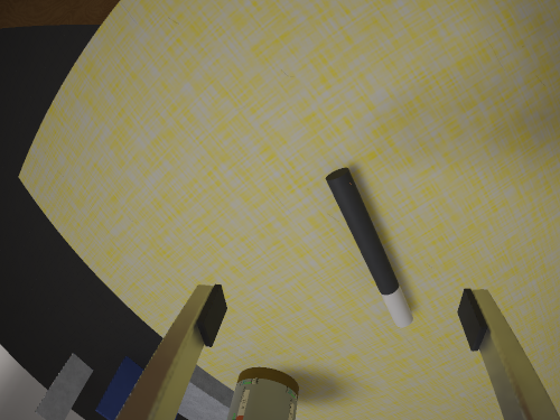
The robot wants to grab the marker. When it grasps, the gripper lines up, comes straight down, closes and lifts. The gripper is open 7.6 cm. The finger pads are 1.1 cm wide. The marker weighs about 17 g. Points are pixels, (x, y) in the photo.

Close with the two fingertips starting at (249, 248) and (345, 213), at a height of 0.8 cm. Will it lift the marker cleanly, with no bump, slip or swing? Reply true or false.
false
